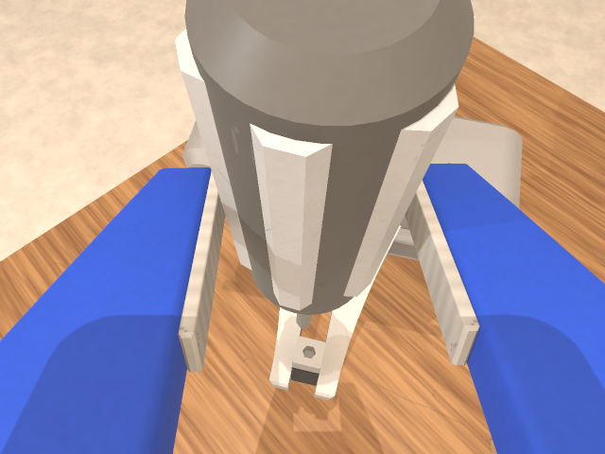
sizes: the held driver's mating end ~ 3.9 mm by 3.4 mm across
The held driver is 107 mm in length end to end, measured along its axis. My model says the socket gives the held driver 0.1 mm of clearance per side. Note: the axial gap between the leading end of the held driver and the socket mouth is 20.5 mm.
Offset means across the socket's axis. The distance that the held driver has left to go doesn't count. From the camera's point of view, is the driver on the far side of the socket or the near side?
The far side
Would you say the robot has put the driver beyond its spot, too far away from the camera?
Yes
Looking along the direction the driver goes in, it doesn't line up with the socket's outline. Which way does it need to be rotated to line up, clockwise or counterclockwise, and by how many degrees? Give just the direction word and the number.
clockwise 19
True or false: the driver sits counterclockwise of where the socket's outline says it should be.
True.
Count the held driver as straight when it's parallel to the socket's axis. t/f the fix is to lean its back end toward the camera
false
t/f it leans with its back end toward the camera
true
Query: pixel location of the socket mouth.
(309, 352)
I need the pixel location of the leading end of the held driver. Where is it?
(303, 322)
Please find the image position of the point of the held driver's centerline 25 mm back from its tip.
(305, 297)
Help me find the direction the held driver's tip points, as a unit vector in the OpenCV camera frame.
[-0.01, 0.41, 0.91]
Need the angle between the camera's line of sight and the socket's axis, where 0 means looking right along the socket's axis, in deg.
17
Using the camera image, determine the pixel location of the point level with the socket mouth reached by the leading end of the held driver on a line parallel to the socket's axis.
(301, 345)
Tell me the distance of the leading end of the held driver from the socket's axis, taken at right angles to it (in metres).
0.0032
